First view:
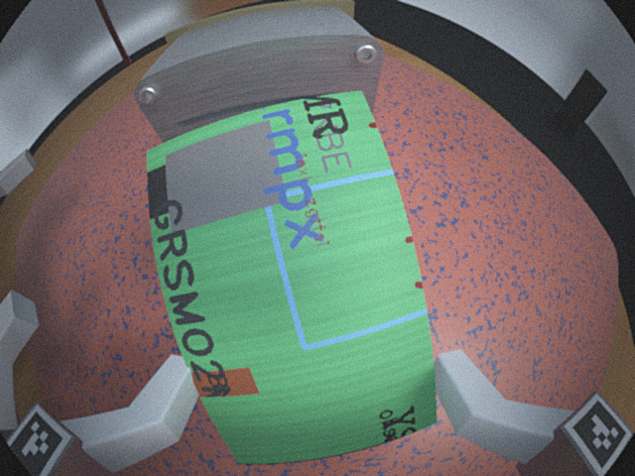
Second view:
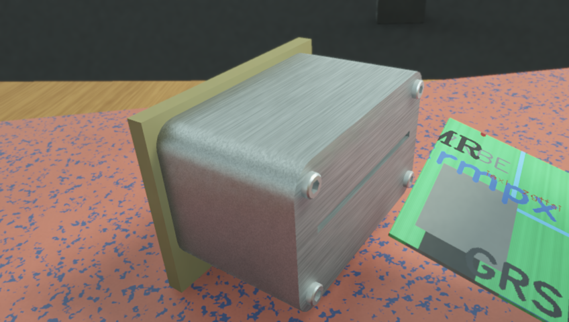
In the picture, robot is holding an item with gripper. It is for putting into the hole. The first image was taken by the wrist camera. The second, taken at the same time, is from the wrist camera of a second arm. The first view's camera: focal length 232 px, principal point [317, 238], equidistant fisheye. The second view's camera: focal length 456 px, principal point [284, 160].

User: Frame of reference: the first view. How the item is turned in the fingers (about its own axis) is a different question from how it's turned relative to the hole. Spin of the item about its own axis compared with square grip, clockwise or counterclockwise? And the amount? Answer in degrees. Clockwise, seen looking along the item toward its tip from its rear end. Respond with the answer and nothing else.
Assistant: clockwise, 1 degree
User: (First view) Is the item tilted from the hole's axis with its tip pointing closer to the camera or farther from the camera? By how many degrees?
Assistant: closer, 16 degrees
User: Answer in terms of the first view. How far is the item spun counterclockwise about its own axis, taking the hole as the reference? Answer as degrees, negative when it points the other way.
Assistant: +1
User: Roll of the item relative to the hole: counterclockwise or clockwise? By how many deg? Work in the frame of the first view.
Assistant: counterclockwise, 1 degree
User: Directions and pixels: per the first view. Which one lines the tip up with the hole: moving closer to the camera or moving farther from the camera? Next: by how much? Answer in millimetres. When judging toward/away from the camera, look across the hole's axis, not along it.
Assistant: farther, 7.4 mm
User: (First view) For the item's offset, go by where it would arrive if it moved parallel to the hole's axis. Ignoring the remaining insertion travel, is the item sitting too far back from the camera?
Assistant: No.
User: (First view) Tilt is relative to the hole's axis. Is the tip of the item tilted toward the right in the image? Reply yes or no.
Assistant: no
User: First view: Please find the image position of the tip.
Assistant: [246, 112]
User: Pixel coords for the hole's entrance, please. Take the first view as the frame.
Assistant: [262, 104]
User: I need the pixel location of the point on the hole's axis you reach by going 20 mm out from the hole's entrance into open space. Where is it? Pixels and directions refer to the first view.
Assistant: [261, 150]
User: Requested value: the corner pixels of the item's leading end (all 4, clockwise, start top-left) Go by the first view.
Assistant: [151, 148], [356, 90], [355, 93], [153, 149]
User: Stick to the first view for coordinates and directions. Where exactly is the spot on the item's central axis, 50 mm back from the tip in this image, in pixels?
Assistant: [298, 341]
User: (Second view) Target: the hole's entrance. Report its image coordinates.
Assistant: [370, 174]
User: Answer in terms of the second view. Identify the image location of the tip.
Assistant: [423, 166]
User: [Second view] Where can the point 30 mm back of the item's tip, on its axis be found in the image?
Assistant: [545, 227]
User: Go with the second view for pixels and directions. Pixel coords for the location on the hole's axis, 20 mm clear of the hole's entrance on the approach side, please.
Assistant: [443, 196]
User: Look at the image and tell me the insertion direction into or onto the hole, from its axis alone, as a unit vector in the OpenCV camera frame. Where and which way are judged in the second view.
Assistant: [-0.82, -0.26, 0.52]
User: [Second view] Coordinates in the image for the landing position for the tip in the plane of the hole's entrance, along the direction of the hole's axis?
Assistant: [368, 151]
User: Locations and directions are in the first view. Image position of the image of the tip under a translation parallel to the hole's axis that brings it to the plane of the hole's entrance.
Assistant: [250, 82]
